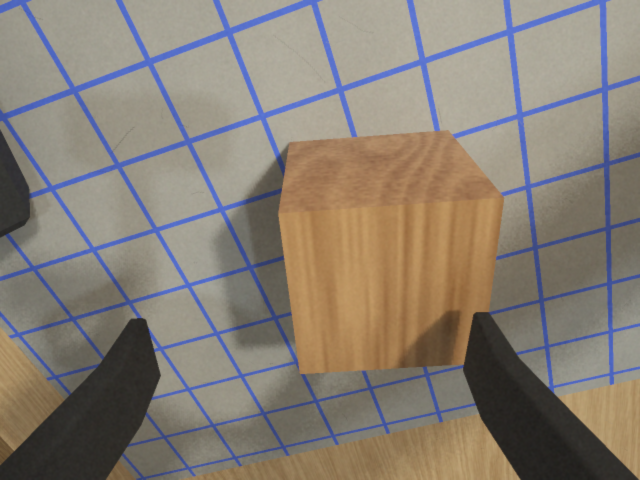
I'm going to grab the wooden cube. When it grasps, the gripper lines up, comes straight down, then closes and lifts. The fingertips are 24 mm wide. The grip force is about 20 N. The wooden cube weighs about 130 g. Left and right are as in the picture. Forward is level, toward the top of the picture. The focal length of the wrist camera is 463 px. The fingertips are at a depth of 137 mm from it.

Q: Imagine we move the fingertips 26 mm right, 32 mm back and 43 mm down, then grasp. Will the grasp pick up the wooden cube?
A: No

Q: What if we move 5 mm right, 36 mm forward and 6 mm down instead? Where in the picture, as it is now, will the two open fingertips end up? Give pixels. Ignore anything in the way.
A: (153, 232) and (500, 225)

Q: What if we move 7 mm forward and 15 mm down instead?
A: (162, 299) and (457, 294)

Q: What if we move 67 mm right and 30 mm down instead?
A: (368, 288) and (632, 283)
